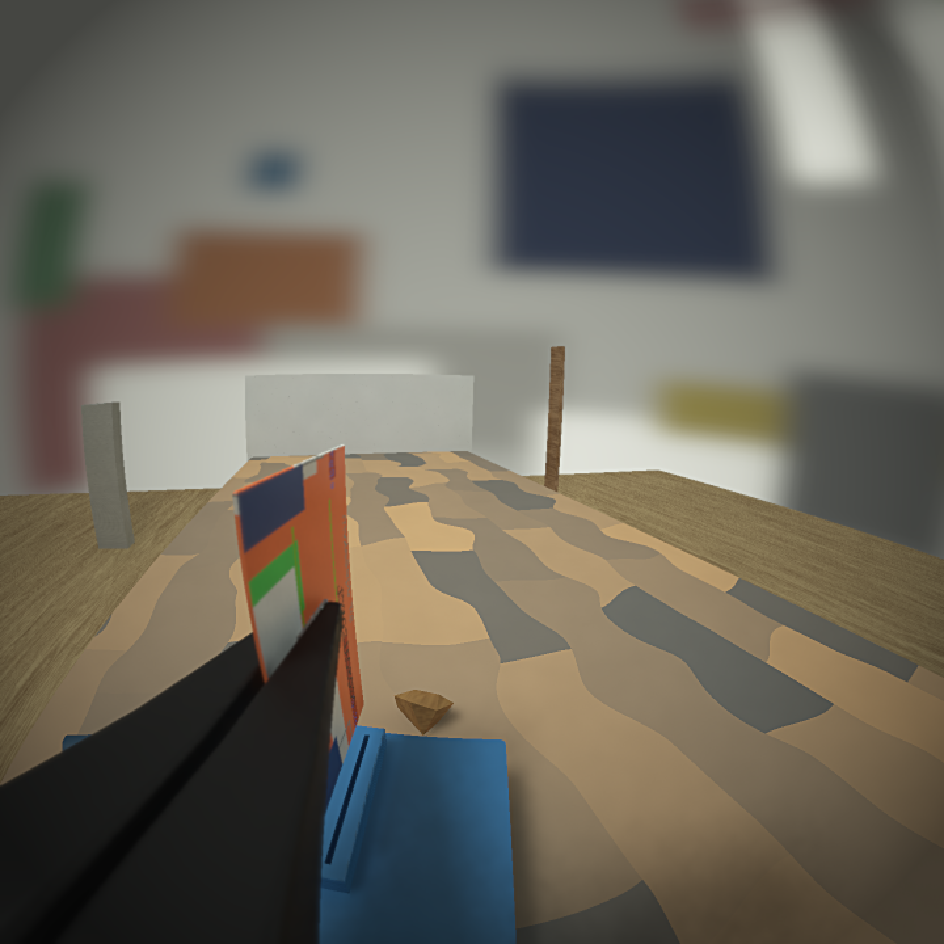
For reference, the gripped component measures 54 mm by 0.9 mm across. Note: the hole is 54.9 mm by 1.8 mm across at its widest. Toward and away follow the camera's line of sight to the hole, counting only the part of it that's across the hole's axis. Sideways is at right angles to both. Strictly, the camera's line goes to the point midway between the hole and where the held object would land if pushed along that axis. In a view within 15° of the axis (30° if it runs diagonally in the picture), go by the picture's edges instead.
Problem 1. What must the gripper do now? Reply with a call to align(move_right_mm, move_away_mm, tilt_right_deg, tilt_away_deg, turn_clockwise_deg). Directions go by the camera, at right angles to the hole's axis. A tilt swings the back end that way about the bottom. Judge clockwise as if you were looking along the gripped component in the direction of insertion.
align(-0.1, -0.2, 0, 0, 0)
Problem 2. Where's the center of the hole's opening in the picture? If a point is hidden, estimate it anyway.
(349, 792)
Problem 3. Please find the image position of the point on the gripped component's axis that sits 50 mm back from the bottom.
(316, 617)
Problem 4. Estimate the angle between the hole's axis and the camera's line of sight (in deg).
37.4 deg
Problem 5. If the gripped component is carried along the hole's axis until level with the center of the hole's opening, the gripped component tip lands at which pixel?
(349, 792)
